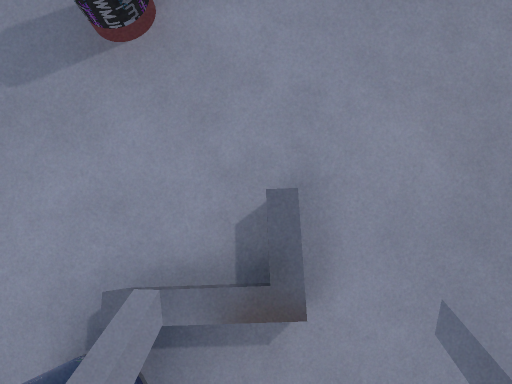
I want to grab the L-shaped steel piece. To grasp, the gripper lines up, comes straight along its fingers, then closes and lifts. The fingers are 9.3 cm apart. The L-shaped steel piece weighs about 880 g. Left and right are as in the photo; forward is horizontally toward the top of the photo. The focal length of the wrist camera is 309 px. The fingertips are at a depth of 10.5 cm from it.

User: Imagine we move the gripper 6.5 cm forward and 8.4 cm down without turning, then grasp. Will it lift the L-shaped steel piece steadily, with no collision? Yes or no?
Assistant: No

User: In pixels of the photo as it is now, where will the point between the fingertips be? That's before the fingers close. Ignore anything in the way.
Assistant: (282, 187)

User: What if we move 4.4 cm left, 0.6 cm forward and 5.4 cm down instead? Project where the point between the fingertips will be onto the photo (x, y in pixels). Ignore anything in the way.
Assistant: (200, 284)
